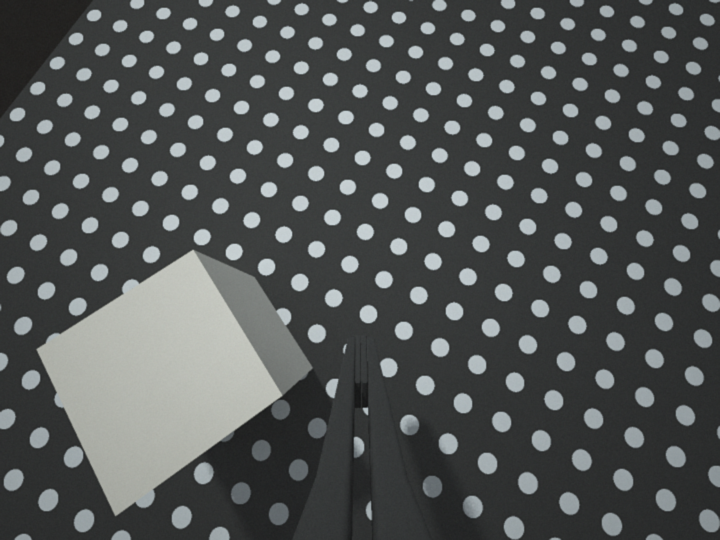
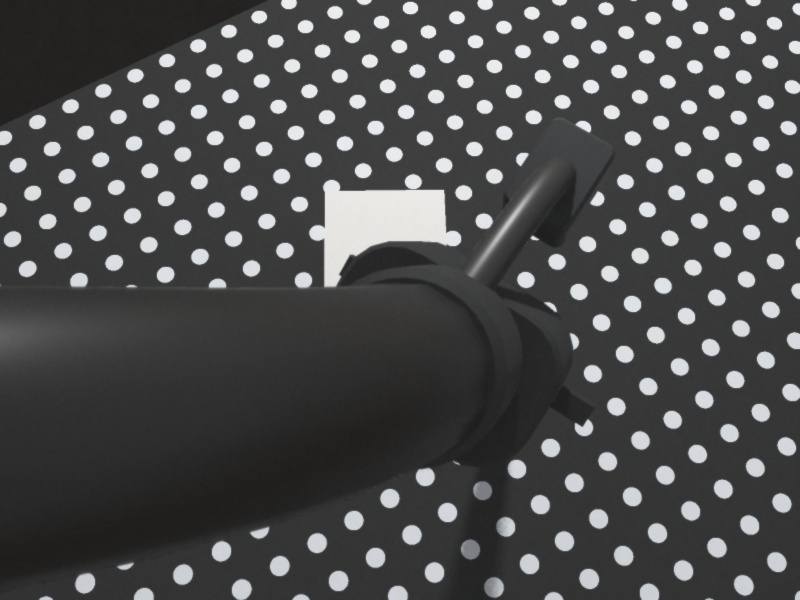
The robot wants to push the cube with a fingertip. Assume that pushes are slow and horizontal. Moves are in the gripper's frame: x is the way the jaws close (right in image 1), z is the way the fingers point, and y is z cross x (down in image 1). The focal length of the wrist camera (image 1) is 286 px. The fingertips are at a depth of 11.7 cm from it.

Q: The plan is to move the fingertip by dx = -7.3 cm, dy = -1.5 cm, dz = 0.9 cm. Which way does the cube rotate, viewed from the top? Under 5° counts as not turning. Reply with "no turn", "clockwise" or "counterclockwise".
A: counterclockwise

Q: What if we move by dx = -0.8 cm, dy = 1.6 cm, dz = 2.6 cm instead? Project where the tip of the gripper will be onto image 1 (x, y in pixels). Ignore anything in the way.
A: (345, 343)

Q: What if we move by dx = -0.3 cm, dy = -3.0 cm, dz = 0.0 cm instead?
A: (352, 278)

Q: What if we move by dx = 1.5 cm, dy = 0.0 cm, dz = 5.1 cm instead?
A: (386, 295)

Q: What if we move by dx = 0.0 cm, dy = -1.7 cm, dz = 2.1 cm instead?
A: (360, 288)
